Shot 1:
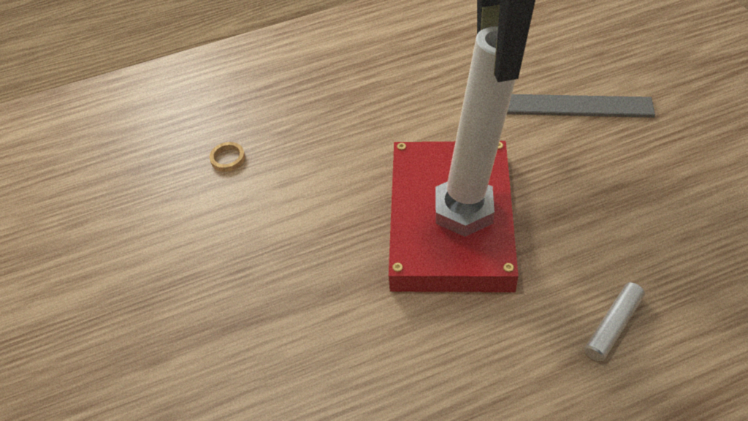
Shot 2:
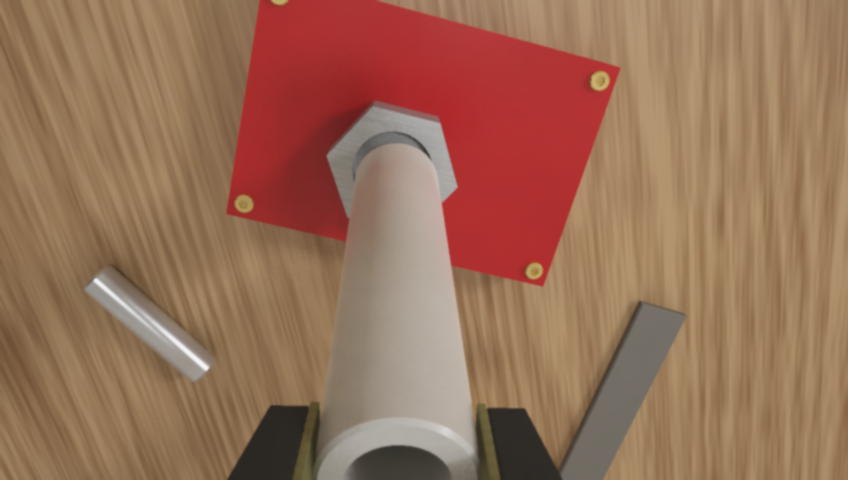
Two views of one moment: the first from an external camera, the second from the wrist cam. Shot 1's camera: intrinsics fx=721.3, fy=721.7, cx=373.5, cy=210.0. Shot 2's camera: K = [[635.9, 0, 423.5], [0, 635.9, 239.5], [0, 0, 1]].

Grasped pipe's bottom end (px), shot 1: (466,189)
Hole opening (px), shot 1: (464,199)
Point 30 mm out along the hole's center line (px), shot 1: (466,167)
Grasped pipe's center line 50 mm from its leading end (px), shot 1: (480,129)
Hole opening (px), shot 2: (392,171)
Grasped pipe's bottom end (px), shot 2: (396,182)
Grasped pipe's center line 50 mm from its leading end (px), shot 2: (396,267)
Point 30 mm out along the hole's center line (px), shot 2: (390,200)
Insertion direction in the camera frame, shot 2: [-0.03, -0.35, 0.94]
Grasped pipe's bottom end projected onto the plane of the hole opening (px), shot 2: (396,175)
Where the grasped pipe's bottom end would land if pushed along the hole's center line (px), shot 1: (465,197)
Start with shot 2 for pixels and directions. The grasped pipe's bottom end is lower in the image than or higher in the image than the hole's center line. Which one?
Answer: Lower
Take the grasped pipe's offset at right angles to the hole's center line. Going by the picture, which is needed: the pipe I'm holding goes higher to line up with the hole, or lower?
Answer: higher
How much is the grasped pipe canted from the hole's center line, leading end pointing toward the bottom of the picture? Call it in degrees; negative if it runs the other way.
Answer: -7
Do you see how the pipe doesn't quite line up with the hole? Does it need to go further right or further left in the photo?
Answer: It needs to go further left.
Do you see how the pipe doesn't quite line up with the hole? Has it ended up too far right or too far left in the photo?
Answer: It's ended up too far right.
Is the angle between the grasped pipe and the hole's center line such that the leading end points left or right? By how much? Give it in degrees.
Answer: Left, 1°
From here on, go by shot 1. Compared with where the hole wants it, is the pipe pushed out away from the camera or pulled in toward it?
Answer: Pushed out
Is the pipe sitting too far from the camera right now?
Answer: Yes
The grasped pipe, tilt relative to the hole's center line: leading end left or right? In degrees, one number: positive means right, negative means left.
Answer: -7
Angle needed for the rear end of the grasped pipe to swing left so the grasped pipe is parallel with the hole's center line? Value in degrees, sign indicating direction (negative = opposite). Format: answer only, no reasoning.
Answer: 7
